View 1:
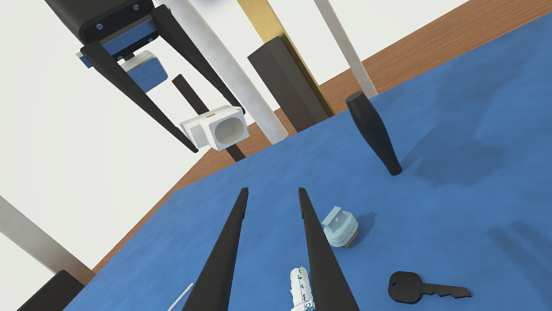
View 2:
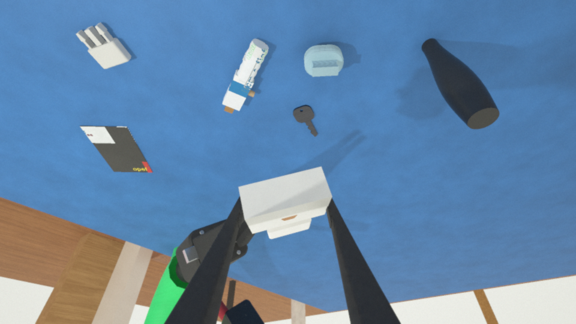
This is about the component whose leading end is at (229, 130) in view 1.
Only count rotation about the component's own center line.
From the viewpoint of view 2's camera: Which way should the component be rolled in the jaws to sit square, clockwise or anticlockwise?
Clockwise
